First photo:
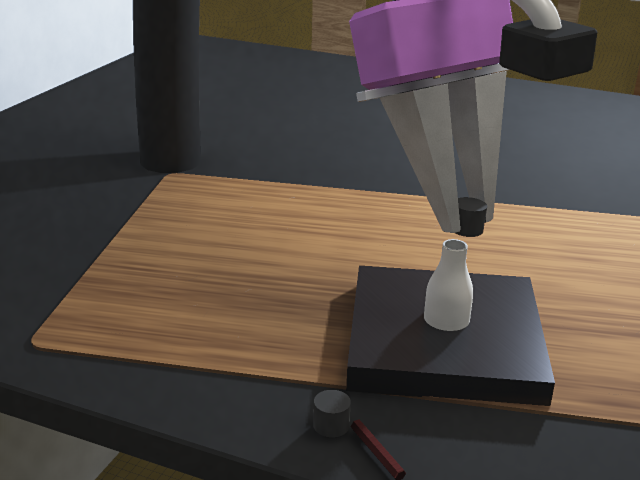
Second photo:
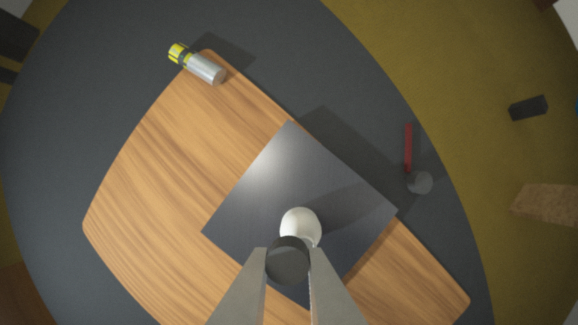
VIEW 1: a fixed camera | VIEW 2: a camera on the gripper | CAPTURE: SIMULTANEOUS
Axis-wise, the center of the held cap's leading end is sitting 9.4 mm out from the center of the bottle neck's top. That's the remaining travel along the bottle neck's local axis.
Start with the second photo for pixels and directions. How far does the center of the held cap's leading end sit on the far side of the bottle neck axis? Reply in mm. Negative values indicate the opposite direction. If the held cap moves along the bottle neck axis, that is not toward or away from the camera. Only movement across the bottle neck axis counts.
-1
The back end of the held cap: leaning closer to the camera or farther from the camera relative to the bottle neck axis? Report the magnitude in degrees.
0 deg
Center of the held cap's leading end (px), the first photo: (466, 229)
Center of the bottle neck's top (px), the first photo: (455, 244)
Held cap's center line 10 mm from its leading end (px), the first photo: (468, 216)
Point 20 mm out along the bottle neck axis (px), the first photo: (458, 218)
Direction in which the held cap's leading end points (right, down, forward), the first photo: [-0.05, 0.89, 0.45]
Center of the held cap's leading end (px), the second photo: (288, 253)
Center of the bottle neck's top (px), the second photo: (302, 248)
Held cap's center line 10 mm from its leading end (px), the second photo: (287, 259)
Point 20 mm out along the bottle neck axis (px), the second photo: (304, 261)
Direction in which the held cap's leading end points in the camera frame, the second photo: [0.06, 0.02, 1.00]
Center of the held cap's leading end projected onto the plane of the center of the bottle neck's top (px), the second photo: (289, 247)
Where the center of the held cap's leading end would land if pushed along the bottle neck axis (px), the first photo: (465, 242)
